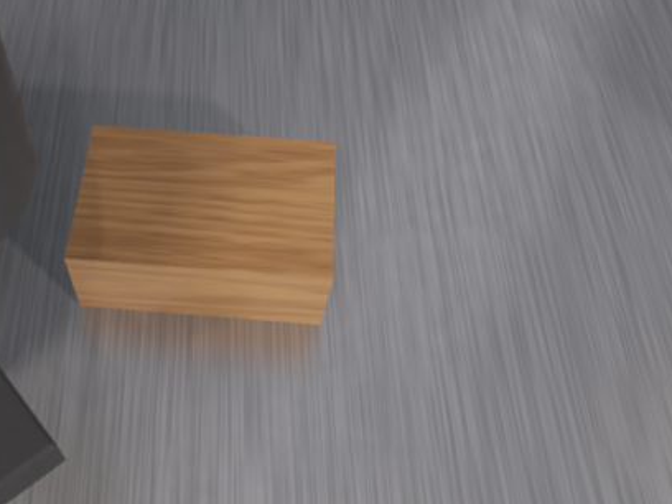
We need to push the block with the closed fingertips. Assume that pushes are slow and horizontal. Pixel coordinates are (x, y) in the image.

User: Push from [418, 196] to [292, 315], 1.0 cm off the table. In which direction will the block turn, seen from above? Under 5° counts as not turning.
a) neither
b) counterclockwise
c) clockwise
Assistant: c
